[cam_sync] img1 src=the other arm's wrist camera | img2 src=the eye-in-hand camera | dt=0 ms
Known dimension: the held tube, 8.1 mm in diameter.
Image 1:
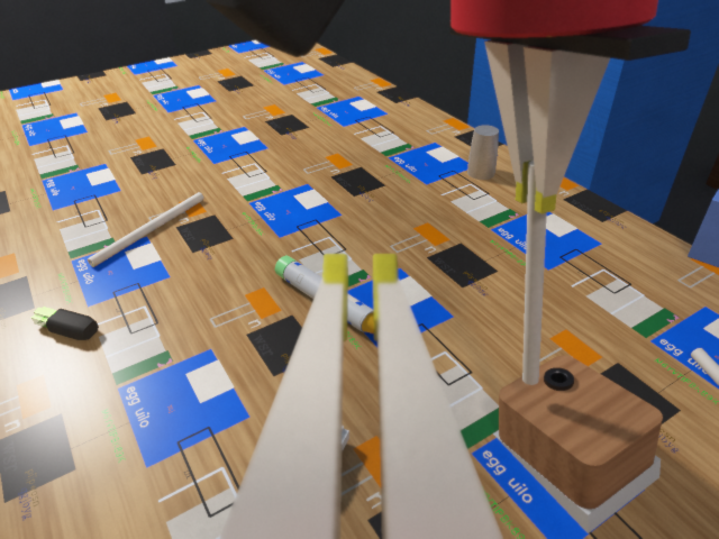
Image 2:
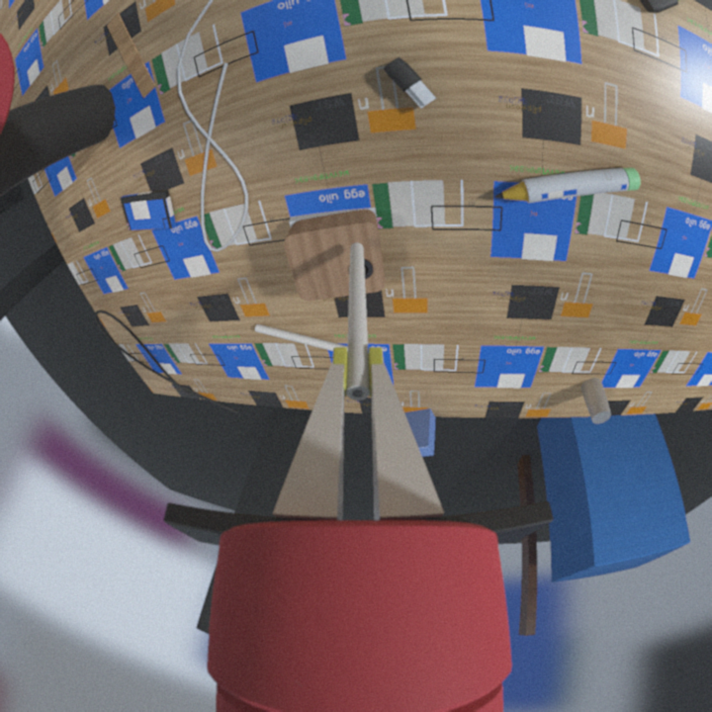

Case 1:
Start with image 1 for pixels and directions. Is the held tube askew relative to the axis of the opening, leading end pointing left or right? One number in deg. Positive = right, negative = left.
0.0

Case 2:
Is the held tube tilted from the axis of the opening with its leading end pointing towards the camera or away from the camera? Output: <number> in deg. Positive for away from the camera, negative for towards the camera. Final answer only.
0.0

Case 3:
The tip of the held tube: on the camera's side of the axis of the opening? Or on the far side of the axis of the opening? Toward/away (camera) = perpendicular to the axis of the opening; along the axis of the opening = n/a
camera's side

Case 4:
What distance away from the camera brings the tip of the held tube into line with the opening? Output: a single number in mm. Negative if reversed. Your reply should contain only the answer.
16.9

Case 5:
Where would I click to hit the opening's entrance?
[559, 377]

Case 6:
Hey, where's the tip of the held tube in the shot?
[530, 379]

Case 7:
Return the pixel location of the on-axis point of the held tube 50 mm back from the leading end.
[533, 298]

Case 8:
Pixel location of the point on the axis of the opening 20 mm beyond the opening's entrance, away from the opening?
[561, 347]

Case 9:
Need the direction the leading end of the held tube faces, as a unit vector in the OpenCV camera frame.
[0.12, 0.86, 0.50]

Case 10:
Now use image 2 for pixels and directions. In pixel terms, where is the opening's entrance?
[362, 270]

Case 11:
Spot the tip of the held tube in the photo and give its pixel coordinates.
[356, 248]

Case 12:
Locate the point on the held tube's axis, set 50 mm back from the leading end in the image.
[357, 289]

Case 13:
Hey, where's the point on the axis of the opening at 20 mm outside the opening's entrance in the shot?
[362, 284]

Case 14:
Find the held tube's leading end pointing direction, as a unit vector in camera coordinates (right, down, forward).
[-0.01, -0.69, 0.72]

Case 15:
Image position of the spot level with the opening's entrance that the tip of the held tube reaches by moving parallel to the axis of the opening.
[356, 241]

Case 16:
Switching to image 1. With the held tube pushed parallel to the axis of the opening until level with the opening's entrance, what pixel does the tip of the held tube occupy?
[530, 395]
